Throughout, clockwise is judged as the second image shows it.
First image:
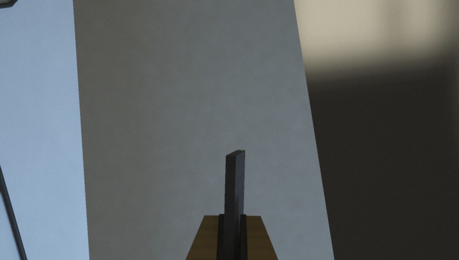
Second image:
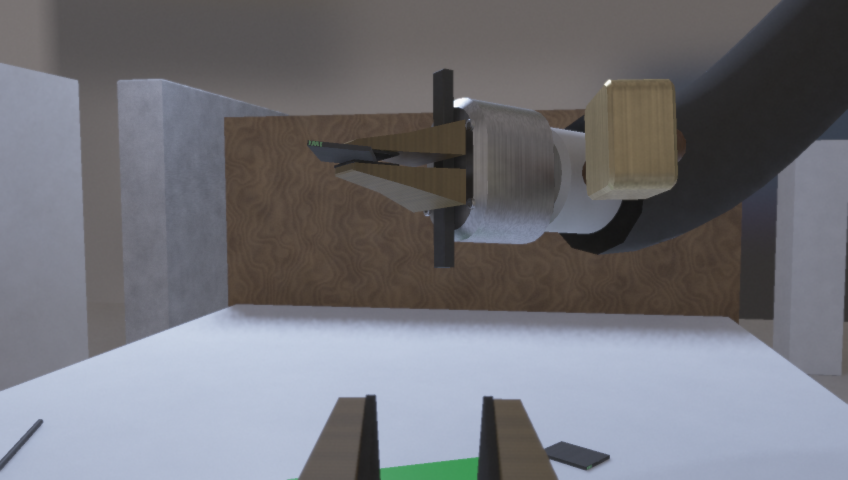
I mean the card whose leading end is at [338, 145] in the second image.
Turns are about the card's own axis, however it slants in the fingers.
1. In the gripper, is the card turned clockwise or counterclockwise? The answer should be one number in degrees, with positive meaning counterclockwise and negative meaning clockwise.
-6
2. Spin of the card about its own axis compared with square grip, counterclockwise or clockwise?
Clockwise
